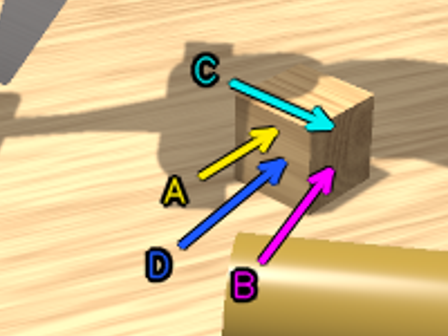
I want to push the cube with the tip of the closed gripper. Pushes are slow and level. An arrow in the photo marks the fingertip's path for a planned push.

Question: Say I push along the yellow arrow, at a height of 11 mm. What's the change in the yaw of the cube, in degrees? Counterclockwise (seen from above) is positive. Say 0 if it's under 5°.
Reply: -39
